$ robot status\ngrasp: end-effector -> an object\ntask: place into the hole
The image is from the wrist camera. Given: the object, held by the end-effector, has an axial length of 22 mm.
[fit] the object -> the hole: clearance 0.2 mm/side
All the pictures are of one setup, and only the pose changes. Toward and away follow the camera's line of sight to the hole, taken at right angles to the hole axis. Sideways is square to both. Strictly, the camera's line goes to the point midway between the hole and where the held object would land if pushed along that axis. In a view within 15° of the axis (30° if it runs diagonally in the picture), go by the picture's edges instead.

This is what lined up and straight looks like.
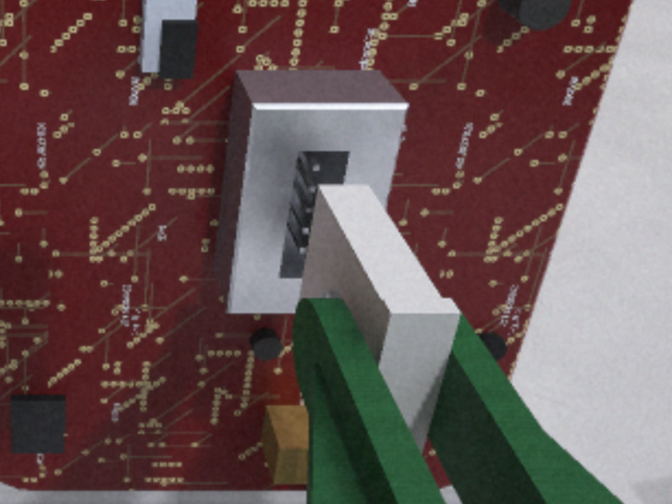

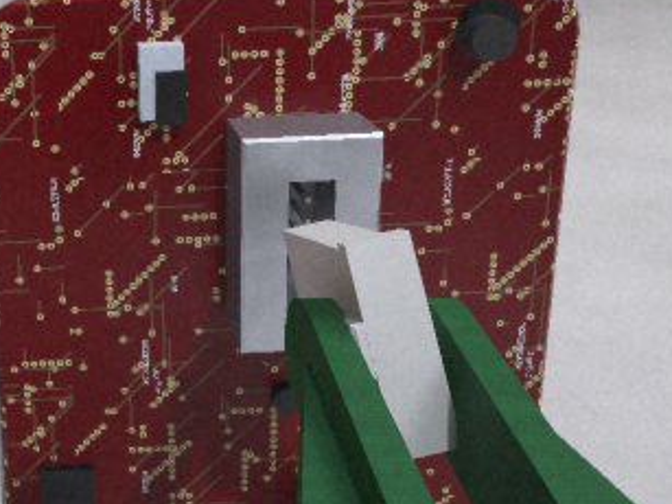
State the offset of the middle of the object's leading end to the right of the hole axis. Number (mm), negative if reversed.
-2
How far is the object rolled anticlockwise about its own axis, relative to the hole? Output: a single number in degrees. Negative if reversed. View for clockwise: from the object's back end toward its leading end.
10
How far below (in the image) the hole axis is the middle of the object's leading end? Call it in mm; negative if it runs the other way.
1
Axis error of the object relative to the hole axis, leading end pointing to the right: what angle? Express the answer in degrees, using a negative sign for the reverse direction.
0
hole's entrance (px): [310, 248]

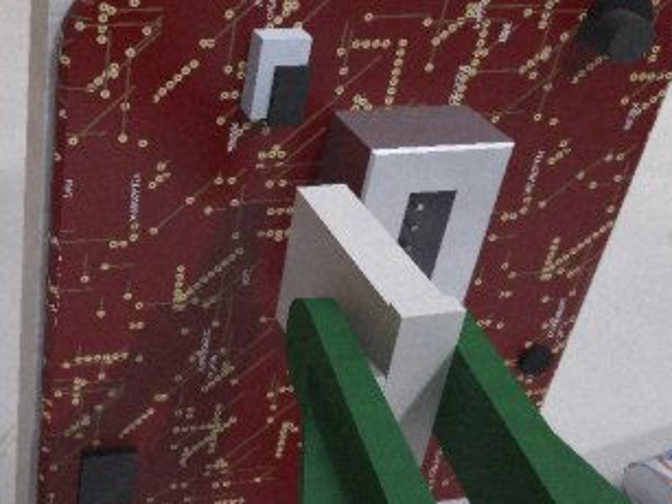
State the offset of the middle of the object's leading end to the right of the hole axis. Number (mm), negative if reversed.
-9
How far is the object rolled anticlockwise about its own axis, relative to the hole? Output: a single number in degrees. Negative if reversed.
2
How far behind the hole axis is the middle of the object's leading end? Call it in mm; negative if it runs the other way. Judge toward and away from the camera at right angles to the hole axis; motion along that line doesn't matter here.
-13
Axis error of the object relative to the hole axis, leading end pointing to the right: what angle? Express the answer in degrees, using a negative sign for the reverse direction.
0
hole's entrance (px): [415, 256]

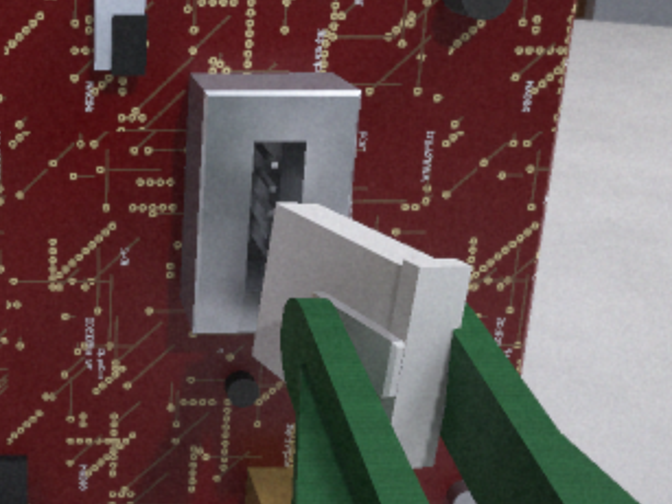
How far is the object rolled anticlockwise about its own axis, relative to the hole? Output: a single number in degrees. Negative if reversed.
-7
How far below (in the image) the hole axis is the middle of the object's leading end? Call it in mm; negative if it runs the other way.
6
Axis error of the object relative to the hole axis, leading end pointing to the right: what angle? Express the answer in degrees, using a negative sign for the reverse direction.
-19
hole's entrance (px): [275, 217]

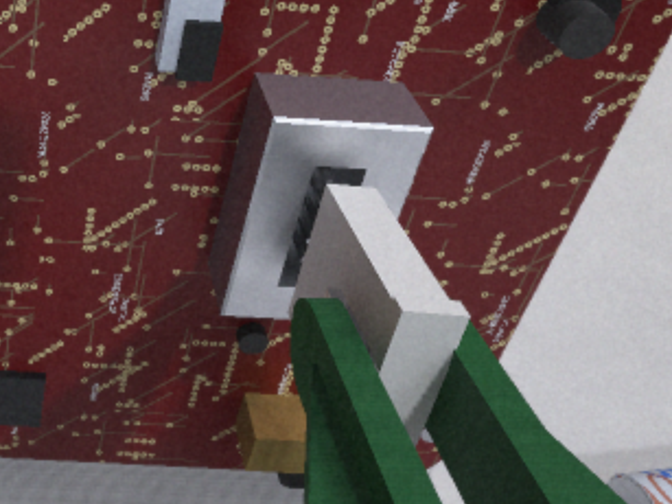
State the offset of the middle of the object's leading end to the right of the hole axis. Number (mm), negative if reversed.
0
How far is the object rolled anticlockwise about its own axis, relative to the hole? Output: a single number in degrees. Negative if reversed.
-2
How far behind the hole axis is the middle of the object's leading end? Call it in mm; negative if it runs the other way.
0
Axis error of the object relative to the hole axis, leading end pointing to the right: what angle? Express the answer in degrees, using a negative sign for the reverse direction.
-3
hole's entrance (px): [320, 230]

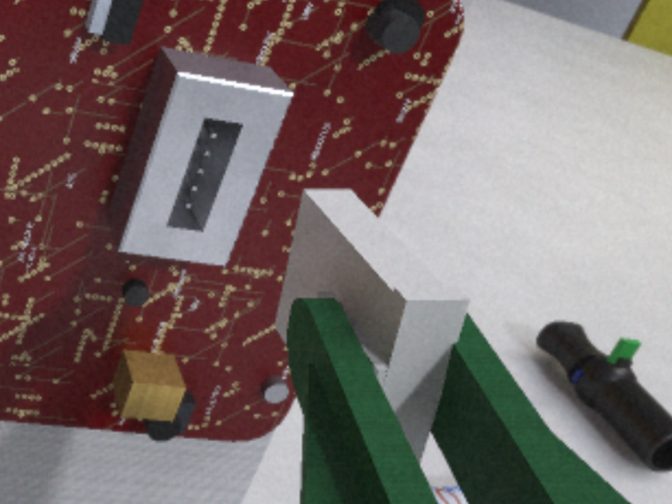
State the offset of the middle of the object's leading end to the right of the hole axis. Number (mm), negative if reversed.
6
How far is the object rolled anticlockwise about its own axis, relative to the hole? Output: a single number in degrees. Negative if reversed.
9
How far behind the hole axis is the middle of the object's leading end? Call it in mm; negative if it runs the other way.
-3
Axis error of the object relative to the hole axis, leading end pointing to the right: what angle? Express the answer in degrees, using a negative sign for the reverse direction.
-2
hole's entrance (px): [203, 176]

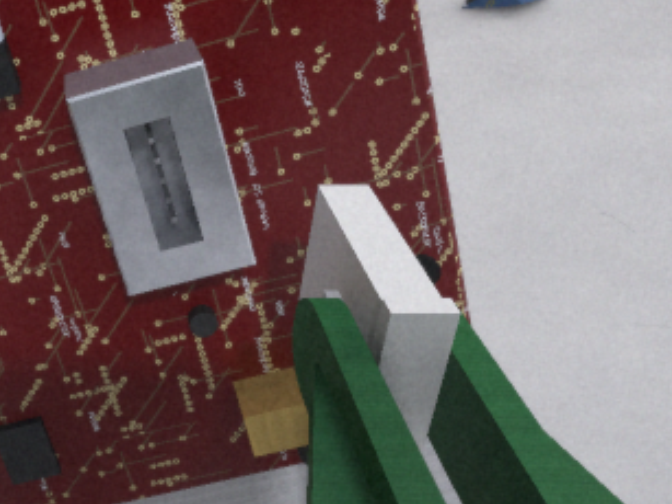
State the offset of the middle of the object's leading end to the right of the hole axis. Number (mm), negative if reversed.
15
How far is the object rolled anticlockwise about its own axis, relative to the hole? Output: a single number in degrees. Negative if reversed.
-18
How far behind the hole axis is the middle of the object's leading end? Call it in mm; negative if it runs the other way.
8
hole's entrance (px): [164, 186]

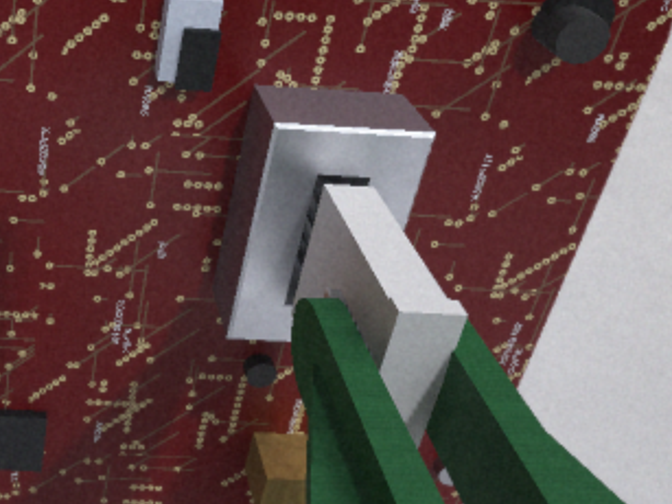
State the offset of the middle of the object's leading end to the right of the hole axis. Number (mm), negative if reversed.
0
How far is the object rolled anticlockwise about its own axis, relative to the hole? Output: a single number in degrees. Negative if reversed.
0
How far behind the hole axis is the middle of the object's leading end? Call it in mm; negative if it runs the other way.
0
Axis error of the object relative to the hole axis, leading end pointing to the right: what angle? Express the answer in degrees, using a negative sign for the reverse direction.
0
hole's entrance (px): [325, 244]
